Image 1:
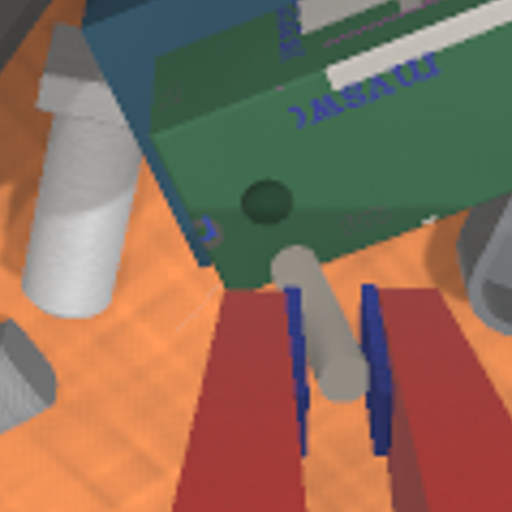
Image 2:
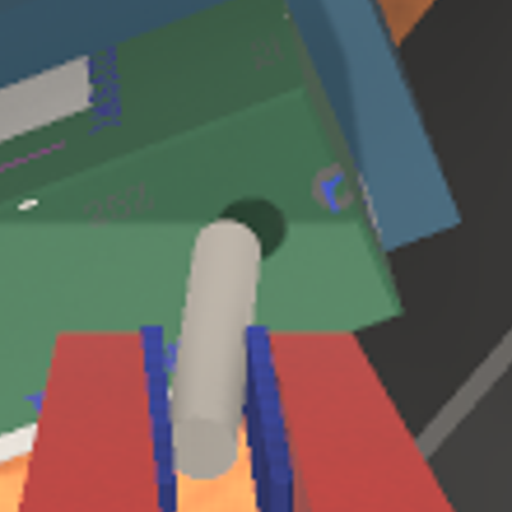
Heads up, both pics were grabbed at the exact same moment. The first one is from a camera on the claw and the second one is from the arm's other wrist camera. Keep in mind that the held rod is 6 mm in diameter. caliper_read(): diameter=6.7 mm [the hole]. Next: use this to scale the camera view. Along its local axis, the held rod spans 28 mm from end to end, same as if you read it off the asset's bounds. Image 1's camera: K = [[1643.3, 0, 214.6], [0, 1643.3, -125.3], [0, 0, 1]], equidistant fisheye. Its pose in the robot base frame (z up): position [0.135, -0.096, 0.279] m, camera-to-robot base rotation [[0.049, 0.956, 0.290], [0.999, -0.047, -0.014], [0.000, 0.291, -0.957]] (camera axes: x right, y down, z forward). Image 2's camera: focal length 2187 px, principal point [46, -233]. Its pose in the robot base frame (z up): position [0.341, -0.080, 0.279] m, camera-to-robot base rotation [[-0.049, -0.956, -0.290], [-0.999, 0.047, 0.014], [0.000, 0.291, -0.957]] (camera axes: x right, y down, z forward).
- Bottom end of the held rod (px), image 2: [227, 249]
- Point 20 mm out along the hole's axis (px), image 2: [271, 342]
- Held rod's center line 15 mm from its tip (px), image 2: [214, 347]
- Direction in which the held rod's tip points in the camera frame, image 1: [-0.15, -0.22, 0.96]

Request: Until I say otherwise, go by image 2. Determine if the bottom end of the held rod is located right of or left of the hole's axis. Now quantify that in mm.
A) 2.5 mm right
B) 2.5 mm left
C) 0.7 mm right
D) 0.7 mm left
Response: B

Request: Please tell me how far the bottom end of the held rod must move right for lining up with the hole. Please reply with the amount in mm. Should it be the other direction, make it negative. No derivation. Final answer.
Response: 2.5

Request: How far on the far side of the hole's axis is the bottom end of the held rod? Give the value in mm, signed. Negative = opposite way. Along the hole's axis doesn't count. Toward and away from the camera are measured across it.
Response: -4.1

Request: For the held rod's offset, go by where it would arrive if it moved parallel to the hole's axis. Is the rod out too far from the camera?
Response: No

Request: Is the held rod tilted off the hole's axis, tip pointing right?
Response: Yes
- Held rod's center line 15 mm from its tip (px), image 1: [319, 323]
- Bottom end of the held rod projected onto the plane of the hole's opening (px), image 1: [291, 227]
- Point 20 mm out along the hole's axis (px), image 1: [272, 282]
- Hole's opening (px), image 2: [251, 230]
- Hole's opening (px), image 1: [267, 203]
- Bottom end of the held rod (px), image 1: [294, 267]
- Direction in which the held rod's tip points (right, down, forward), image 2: [0.15, -0.35, 0.92]
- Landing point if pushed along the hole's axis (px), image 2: [219, 195]

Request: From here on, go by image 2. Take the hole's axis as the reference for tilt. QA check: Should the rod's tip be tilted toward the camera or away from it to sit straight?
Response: The tip should be tilted 2° away from the camera.

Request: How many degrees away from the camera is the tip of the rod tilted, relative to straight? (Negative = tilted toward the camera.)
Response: -2°
